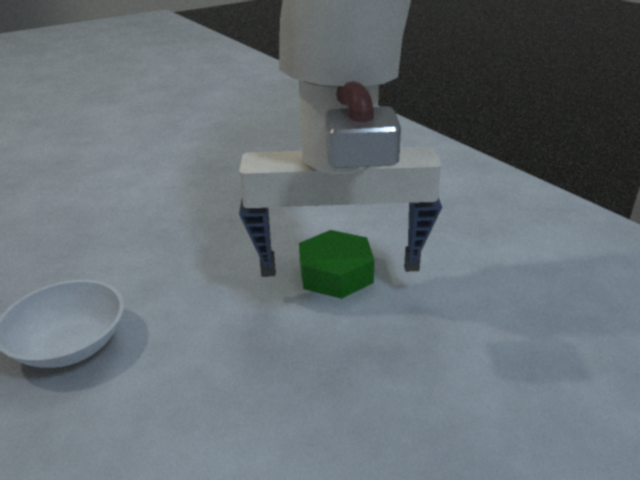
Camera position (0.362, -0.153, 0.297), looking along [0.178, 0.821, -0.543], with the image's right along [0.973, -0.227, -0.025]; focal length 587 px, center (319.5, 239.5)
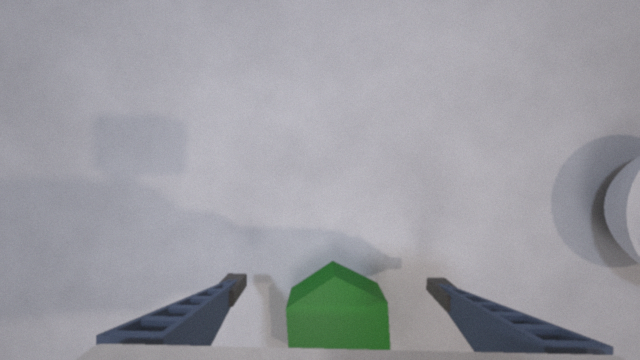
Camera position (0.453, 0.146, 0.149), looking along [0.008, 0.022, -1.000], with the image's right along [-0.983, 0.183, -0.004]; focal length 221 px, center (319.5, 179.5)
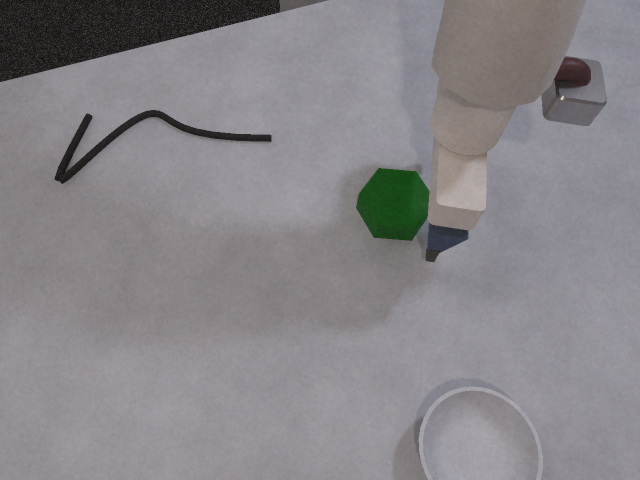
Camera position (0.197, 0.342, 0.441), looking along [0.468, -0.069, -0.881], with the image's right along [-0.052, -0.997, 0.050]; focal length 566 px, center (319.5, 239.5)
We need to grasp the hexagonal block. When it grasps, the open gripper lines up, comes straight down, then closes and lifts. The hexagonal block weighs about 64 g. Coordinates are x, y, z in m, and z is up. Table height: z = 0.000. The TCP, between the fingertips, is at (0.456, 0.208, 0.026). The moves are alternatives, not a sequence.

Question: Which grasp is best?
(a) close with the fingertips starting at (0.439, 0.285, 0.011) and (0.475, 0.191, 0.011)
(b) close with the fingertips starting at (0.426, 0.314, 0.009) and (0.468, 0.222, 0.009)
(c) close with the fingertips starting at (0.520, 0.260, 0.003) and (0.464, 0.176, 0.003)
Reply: (a)

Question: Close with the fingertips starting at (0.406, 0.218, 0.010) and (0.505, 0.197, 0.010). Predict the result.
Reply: It slips out as the fingers close.

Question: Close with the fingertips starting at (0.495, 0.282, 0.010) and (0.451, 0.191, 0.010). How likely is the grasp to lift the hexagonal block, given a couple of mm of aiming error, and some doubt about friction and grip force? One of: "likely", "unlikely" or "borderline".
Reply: likely

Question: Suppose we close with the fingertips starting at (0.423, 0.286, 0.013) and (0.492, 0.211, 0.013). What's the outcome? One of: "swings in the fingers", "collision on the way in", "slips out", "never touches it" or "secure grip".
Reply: secure grip

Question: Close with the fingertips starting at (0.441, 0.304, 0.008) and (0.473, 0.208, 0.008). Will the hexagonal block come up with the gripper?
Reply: Yes

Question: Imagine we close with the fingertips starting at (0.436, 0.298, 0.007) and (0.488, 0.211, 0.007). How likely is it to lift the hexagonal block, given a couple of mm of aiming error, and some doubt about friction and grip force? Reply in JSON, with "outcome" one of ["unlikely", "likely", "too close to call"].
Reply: {"outcome": "likely"}

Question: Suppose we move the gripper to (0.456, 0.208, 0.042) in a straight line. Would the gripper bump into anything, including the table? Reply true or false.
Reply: false

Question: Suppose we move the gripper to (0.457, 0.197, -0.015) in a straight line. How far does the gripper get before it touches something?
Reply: About 0.028 m

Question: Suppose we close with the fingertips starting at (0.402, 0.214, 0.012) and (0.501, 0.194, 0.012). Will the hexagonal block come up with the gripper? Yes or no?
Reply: No

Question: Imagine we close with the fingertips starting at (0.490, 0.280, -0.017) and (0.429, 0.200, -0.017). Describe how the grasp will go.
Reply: A finger hits the table on the way in.

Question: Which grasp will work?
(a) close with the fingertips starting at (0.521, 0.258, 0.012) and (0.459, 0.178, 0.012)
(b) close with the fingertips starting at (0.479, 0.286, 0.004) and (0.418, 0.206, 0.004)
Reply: (b)

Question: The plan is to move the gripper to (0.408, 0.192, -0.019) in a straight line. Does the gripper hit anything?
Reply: Yes
